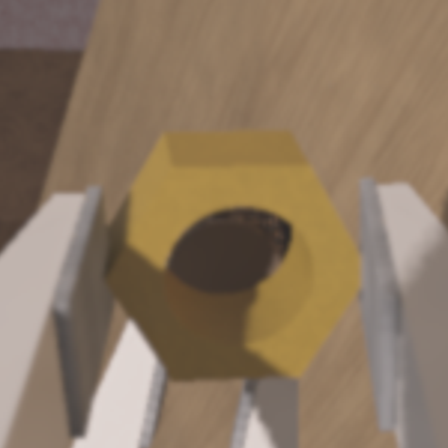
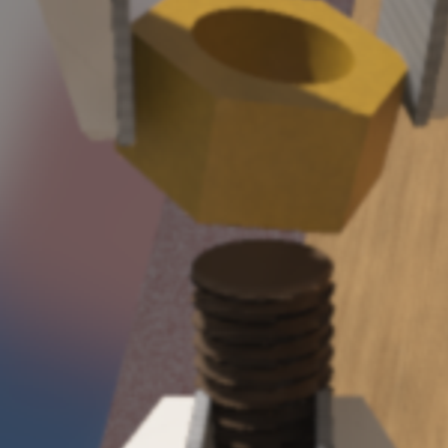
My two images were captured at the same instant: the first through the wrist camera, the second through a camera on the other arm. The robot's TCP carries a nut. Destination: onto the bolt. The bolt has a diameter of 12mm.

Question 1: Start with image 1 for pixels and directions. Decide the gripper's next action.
Swing the nut's tail end 9 degrees to the left and 14 degrees toward the top of the picture, pivoting on its leading end. Move the nut 5 mm toward the bottom of the picture. Then guide it straight on.
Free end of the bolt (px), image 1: (226, 277)
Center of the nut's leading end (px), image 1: (225, 232)
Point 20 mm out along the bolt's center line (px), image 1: (216, 320)
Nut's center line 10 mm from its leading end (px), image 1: (239, 276)
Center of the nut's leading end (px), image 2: (251, 165)
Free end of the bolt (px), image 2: (262, 261)
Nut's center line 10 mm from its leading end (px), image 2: (273, 47)
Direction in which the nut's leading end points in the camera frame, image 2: [-0.20, 0.71, 0.68]
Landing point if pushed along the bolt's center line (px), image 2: (253, 239)
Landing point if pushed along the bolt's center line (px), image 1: (227, 223)
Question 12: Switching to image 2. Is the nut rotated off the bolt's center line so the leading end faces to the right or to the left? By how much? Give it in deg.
11 degrees left
